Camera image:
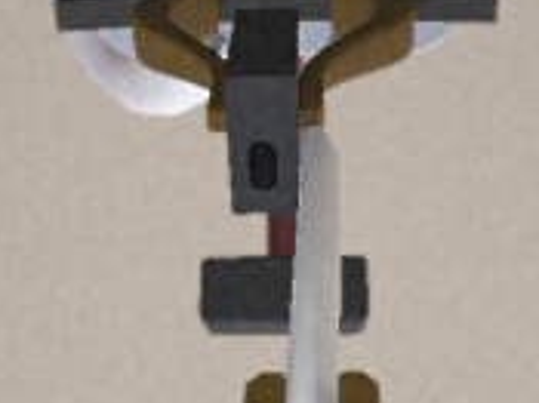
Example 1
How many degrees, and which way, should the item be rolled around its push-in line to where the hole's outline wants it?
27° clockwise.
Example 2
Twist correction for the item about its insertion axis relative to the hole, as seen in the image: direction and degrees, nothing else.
clockwise 27°
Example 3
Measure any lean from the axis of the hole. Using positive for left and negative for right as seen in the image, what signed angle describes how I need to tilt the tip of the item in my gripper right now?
2°
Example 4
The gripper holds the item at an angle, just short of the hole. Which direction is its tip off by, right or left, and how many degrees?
Right, 2 degrees
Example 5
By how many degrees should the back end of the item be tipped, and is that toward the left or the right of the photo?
2°, toward the right.
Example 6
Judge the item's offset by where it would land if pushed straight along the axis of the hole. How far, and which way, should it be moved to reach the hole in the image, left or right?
11.2 mm left
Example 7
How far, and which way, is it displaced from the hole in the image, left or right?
11.2 mm right
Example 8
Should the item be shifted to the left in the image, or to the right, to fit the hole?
It should be shifted to the left.
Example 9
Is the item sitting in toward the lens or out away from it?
in
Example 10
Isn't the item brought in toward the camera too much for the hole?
Yes
